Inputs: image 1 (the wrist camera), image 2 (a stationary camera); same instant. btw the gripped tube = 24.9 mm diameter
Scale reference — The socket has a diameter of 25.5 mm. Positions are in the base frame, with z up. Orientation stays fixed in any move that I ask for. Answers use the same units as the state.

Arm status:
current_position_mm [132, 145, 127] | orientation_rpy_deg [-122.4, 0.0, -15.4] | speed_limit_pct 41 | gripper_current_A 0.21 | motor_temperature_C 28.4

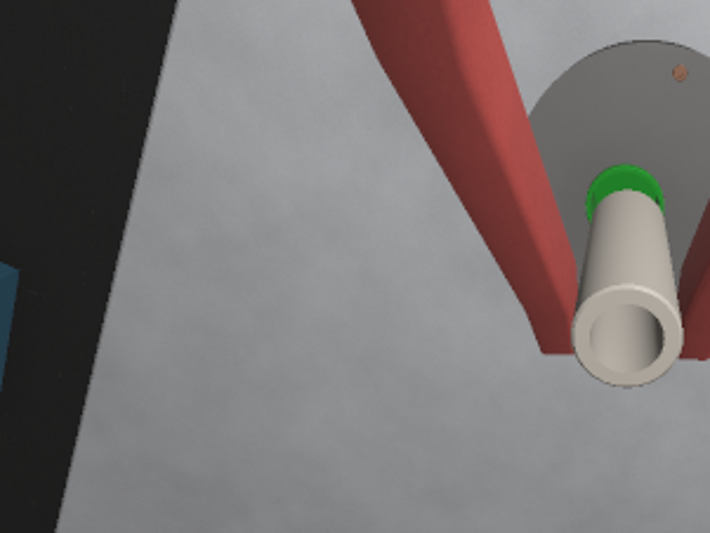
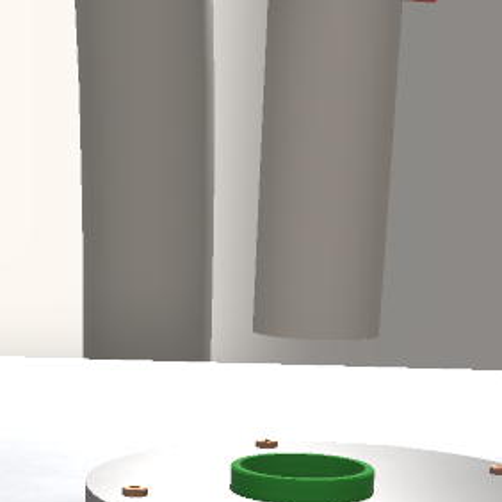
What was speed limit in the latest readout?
41%

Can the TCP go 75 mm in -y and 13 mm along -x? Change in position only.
[-13, -75, 0]
